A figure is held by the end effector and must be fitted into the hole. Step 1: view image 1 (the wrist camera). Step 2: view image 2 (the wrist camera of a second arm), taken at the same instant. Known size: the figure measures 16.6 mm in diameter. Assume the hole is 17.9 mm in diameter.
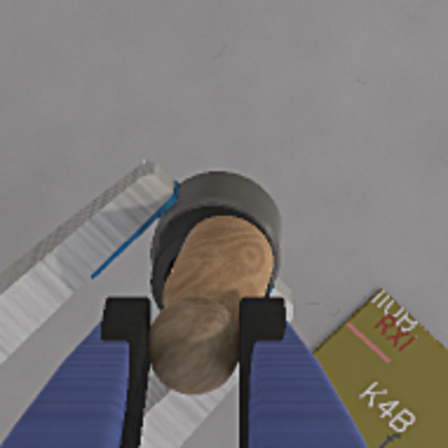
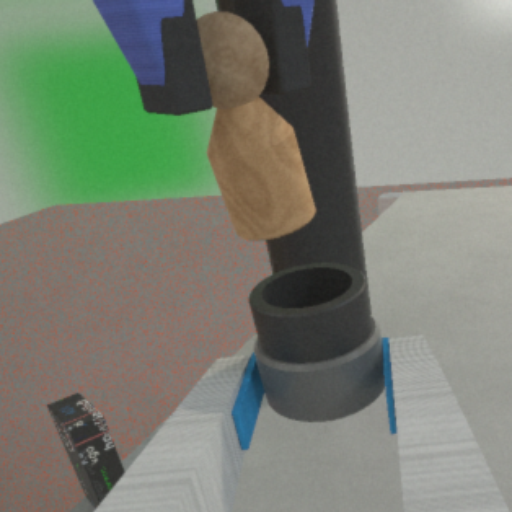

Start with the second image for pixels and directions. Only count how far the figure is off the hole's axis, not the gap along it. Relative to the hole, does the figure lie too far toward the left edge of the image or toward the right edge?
It lies too far toward the left edge.
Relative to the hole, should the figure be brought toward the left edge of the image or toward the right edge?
It should be brought toward the right edge.
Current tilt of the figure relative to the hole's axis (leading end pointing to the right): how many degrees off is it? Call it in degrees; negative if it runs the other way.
5.4
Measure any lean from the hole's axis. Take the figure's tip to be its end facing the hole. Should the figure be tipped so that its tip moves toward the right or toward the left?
Its tip should move toward the left.
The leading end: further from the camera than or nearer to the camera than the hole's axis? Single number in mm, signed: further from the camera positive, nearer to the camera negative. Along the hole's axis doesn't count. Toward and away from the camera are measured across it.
11.8
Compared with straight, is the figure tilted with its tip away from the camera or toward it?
It's tilted with its tip away from the camera.
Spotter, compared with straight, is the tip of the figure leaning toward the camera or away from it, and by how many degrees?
Away from the camera, 3.2°
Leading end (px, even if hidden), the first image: [228, 256]
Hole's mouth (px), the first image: [210, 285]
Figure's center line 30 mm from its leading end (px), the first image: [193, 347]
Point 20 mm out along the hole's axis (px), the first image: [200, 344]
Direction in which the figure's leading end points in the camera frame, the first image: [0.17, -0.25, 0.95]
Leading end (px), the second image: [276, 222]
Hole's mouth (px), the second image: [307, 286]
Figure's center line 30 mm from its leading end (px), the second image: [223, 59]
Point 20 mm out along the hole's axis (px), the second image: [286, 183]
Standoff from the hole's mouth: 9.7 mm
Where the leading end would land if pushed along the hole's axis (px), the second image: [285, 267]
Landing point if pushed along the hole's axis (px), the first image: [232, 231]
